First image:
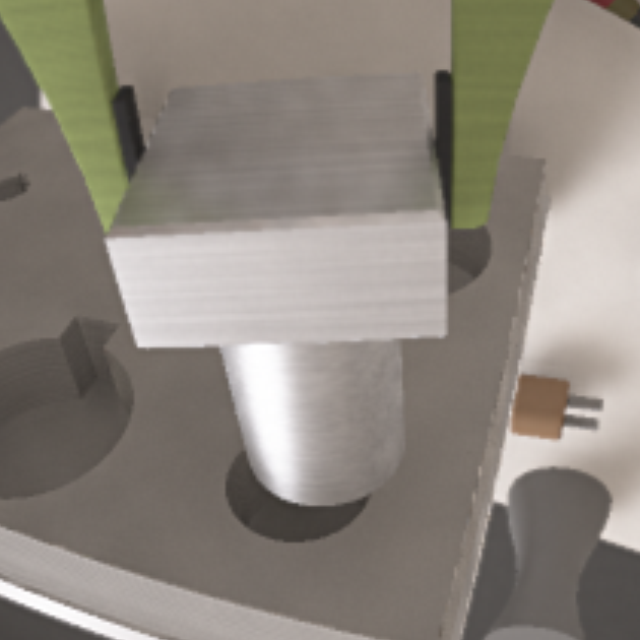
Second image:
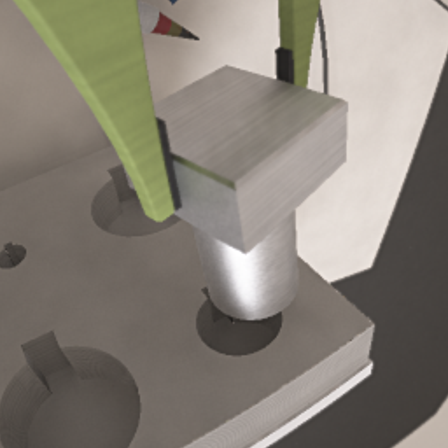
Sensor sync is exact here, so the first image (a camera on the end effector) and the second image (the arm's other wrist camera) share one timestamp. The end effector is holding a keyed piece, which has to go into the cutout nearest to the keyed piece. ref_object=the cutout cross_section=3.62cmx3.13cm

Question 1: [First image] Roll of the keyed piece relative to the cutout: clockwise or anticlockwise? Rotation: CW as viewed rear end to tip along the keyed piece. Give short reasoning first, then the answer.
Across its tip, its midline runs from [253, 447] to [400, 442]
Matched to the cutout, that would run from [258, 431] to [398, 458]
So it's rolled about 16° anticlockwise
So: Anticlockwise
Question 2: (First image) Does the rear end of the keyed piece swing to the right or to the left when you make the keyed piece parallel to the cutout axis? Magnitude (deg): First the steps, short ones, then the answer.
Tip at [326, 445]
50 mm back along its center line: [296, 237]
If it were straight, that would be at [303, 237]
The difference has a component of 6.6 px to the left
At about 6.4 px/mm, that's 6.6 / 6.4 = 1.0 mm
Its rear end leans asin(1.0 / 50) = 1° that way, so its tip points to the right
So: 1 degree right
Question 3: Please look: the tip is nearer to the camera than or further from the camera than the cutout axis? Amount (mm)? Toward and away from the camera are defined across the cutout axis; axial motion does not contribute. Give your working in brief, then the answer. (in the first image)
The first image: tip at [326, 445], cutout at [298, 481]
The second image: tip at [253, 284], cutout at [238, 319]
Let g be the gap along the axis, d the offset away from the first image's camera, and s the offset to the right in the first image
s ≈ 6.6 mm
In the first image it looks 6.1 mm out along the axis: 0.61 g + 0.79 d - 0.02 s = 6.1
In the second image it looks 6.9 mm across the axis (right is positive): -0.76 d + 0.65 s = 6.9
Solving: g = 14.7 mm, d = -3.4 mm
So: 3.4 mm nearer
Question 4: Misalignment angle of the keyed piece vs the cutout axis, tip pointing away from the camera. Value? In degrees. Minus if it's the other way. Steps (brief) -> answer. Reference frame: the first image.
Tip at [326, 445]
50 mm back along its center line: [296, 237]
If it were straight, that would be at [303, 237]
The difference has a component of 1.5 px further from the camera
At about 3.73 px/mm, that's 1.5 / 3.73 = 0.4 mm
Its rear end leans asin(0.4 / 50) = 0° that way
So: 0
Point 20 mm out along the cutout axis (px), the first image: [288, 418]
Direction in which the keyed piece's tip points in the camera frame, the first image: [0.04, 0.82, 0.57]
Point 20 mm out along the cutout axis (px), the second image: [232, 283]
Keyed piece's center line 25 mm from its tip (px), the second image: [245, 233]
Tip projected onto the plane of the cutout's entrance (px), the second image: [256, 310]
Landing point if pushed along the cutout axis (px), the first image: [331, 489]
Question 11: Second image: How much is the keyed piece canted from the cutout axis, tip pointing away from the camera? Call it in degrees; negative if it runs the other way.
1
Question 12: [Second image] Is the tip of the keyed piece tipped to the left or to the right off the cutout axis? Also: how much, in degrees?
1 degree right
